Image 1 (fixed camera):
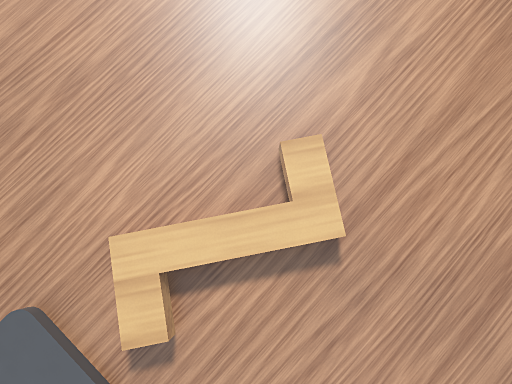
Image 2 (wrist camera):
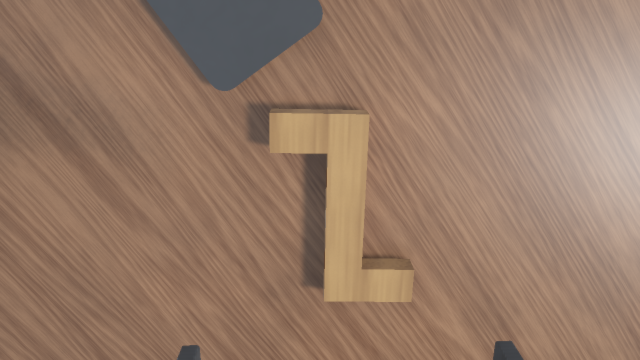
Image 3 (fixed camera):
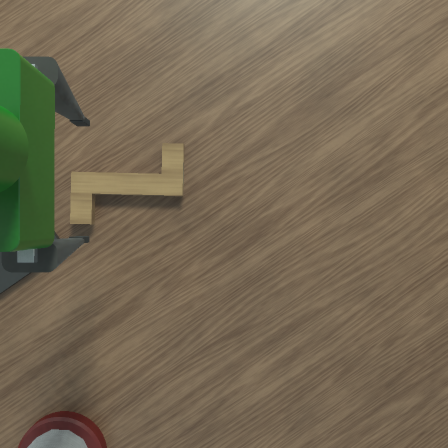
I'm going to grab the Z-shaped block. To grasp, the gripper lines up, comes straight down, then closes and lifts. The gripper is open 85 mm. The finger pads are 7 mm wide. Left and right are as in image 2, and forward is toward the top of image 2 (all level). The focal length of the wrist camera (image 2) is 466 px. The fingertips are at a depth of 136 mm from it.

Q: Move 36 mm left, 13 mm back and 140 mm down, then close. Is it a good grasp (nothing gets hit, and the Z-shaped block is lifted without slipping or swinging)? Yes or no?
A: No

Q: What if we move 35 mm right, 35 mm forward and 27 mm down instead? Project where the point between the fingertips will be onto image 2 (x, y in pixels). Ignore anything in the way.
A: (452, 209)

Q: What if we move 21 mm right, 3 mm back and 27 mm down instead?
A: (402, 311)
